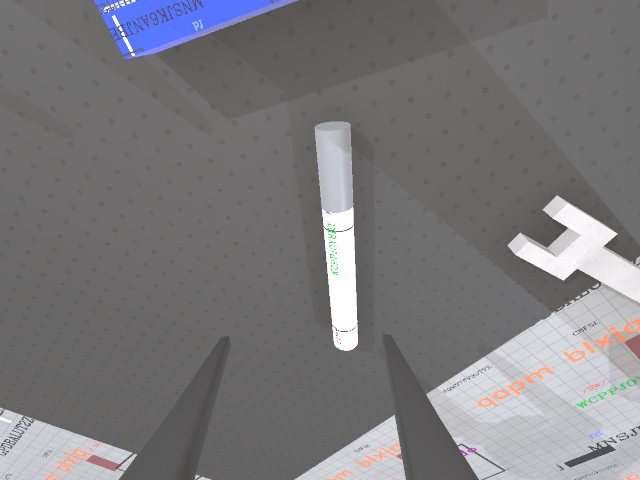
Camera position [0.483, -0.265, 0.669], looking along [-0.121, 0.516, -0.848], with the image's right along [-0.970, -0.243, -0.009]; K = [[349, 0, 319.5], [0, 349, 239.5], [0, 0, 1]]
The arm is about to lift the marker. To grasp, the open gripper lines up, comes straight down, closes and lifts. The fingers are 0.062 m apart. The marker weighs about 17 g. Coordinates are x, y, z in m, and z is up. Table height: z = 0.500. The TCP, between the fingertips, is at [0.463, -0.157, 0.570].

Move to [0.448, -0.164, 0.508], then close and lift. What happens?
It's held firmly, and lifts cleanly.

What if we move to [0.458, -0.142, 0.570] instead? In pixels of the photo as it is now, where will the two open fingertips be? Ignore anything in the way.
[236, 365] and [380, 363]

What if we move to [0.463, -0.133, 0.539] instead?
[238, 325] and [358, 323]
